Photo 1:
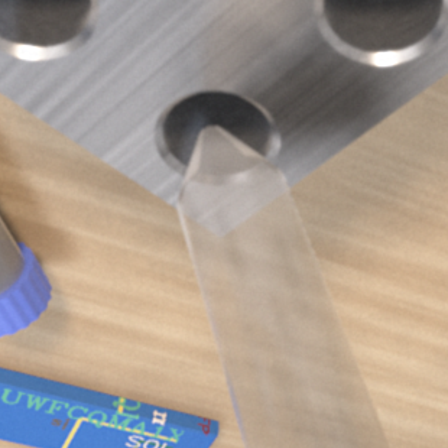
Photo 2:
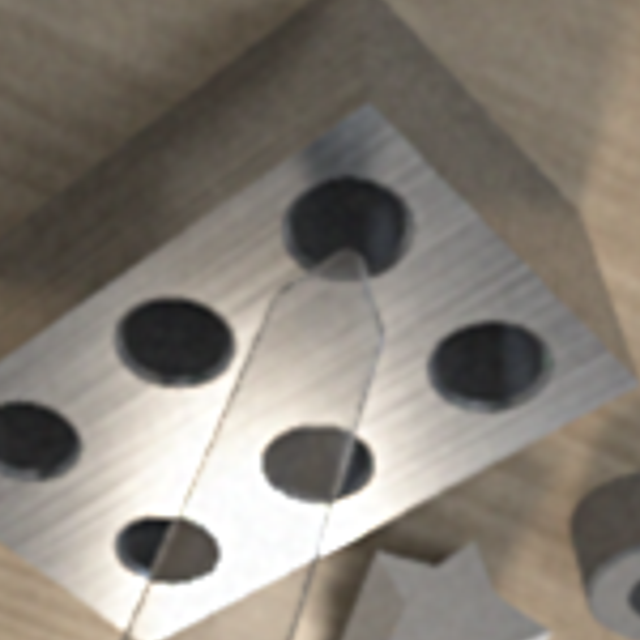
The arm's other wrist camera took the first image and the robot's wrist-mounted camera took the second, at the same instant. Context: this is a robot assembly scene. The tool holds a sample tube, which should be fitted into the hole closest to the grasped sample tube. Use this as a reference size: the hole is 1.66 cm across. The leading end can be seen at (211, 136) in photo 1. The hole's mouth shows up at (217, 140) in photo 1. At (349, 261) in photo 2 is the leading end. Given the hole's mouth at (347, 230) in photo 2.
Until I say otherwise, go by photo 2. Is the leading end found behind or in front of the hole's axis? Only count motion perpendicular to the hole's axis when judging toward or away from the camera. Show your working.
Photo 2: leading end at (349, 261), hole at (347, 230)
Photo 1: leading end at (211, 136), hole at (217, 140)
Let g be the gap along the axis, d the offset away from photo 2's camera, and s the offset to the right in photo 2
s ≈ 0.0 mm
In photo 2 it looks 4.3 mm out along the axis: 0.61 g + 0.79 d = 4.3
In photo 1 it looks -0.4 mm out along the axis: 0.65 g - 0.73 d + 0.2 s = -0.4
Solving: g = 2.9 mm, d = 3.2 mm
=> Behind

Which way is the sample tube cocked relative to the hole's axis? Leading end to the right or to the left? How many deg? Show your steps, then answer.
Leading end at (349, 261)
50 mm back along its center line: (241, 550)
If it were straight, that would be at (369, 572)
The difference has a component of 127.0 px to the left
At about 9.64 px/mm, that's 127.0 / 9.64 = 13.2 mm
Its tail end leans asin(13.2 / 50) = 15° that way, so its leading end points to the right
=> Right, 15°
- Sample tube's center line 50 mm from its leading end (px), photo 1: (301, 402)
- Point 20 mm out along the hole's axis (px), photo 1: (209, 234)
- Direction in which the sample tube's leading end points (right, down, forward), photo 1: [-0.32, -0.70, 0.64]
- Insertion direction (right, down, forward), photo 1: [-0.06, -0.73, 0.68]
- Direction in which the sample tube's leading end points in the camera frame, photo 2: [0.32, -0.47, 0.82]
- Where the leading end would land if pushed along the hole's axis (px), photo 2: (348, 248)
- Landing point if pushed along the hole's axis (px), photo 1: (213, 123)
